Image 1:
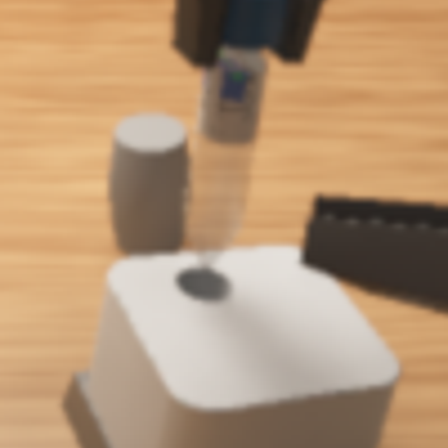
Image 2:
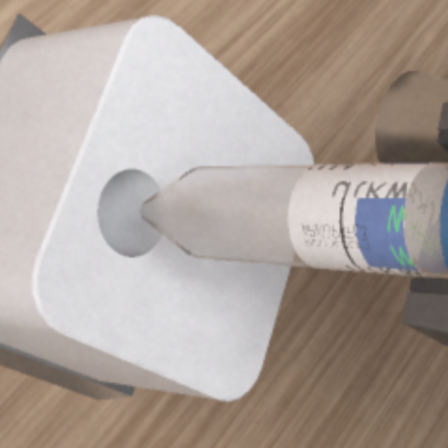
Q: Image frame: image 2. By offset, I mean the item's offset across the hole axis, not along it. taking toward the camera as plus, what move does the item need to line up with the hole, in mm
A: -1 mm
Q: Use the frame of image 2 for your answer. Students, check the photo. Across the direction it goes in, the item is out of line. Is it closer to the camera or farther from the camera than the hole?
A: Closer
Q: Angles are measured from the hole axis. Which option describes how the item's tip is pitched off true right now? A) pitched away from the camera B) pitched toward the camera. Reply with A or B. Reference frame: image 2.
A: A
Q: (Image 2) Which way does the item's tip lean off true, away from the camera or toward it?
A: Away
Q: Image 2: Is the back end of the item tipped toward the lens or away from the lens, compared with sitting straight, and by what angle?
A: Toward the lens, 3°
